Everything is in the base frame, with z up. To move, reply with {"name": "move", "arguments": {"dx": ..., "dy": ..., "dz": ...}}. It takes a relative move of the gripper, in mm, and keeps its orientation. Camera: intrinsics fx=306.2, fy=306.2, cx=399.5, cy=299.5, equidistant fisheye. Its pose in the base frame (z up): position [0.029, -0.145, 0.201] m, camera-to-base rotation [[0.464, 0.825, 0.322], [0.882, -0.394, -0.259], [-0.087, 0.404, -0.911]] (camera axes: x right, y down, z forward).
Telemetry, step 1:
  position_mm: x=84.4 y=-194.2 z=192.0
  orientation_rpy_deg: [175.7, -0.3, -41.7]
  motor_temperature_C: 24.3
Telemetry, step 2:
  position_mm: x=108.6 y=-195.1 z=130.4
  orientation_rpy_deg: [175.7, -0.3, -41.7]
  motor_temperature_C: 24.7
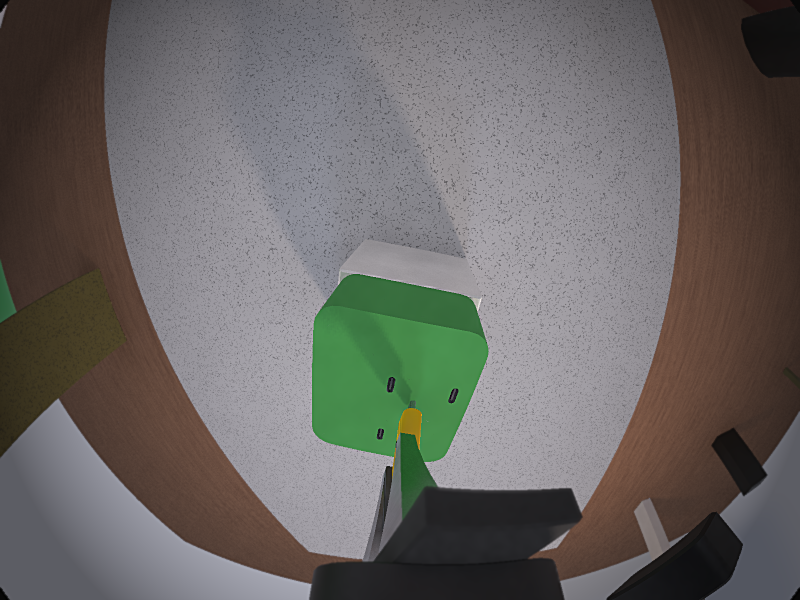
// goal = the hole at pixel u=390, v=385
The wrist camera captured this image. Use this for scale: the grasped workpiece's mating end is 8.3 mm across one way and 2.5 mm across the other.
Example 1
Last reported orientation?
[175.7, -0.3, -41.7]

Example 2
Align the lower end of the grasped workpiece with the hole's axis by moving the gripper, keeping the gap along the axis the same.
{"name": "move", "arguments": {"dx": -12.8, "dy": -3.3, "dz": 0.0}}
